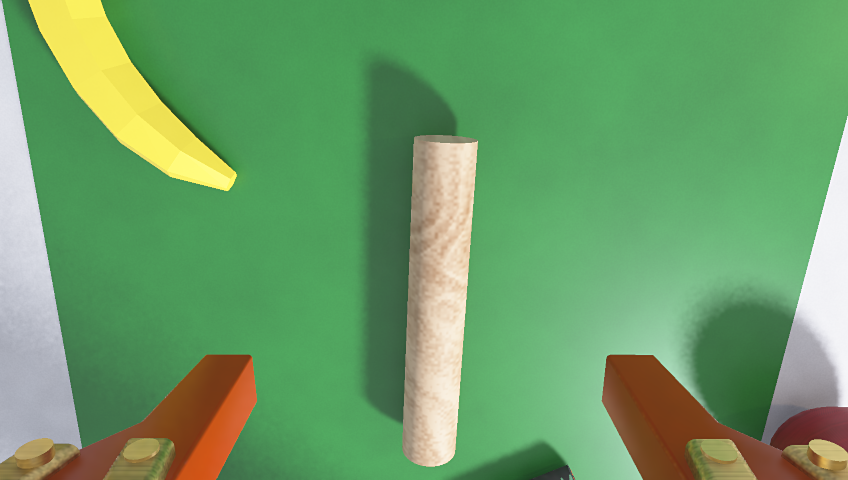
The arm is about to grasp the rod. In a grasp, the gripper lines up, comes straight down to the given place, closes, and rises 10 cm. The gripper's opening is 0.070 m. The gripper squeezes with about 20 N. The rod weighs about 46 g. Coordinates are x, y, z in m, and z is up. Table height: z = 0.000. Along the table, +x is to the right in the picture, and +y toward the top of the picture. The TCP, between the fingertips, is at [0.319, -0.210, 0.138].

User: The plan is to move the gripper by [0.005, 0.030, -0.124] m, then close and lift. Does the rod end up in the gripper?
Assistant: Yes.

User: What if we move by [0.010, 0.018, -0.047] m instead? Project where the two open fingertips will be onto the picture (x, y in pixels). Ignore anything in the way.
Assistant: [336, 229] and [592, 228]

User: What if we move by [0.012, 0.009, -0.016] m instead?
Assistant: [325, 306] and [638, 306]
